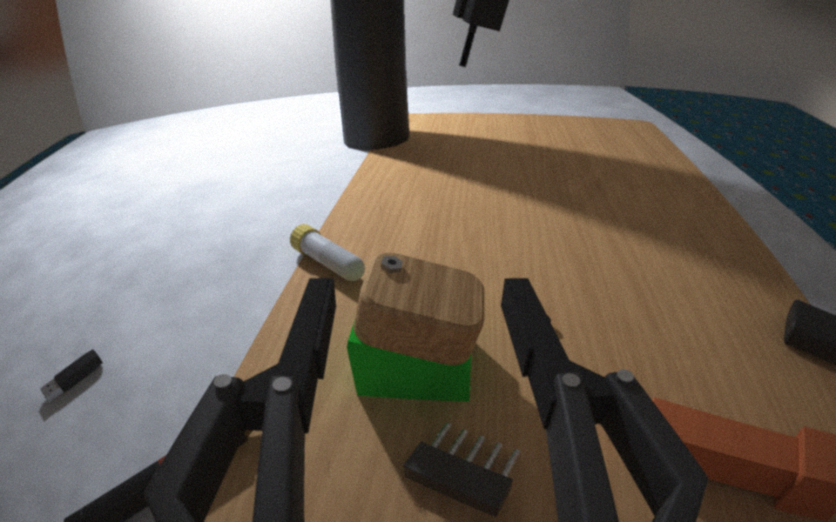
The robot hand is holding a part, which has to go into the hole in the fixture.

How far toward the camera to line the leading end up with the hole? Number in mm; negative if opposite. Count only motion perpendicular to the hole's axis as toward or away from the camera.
3.0
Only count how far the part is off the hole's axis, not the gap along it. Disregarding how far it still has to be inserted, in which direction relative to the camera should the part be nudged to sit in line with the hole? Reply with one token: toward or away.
toward
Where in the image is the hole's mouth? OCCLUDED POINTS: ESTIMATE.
(392, 262)
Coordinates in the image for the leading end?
(462, 66)
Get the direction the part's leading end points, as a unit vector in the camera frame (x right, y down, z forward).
[-0.22, 0.80, 0.55]
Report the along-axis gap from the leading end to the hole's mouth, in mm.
89.1 mm
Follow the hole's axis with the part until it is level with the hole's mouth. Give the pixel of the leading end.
(409, 262)
